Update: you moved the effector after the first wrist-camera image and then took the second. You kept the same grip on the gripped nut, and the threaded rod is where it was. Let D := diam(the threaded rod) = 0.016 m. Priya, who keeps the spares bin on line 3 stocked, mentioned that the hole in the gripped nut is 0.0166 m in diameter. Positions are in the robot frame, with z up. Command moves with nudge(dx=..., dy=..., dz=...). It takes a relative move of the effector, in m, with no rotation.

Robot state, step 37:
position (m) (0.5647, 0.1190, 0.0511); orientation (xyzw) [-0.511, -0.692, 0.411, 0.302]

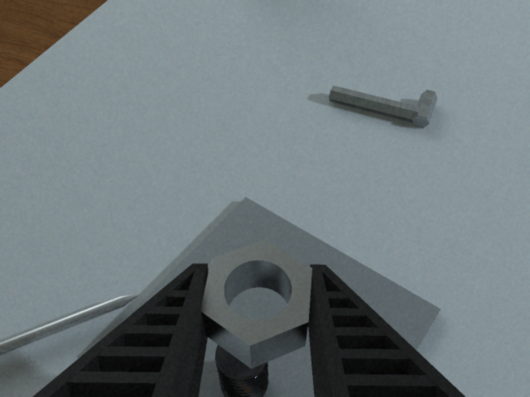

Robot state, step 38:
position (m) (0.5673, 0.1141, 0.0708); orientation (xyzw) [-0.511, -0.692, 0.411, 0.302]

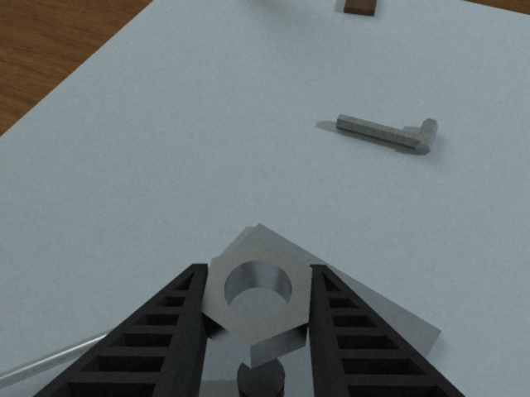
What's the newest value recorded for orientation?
[-0.511, -0.692, 0.411, 0.302]
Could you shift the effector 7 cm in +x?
nudge(dx=0.0700, dy=0.0000, dz=0.0000)
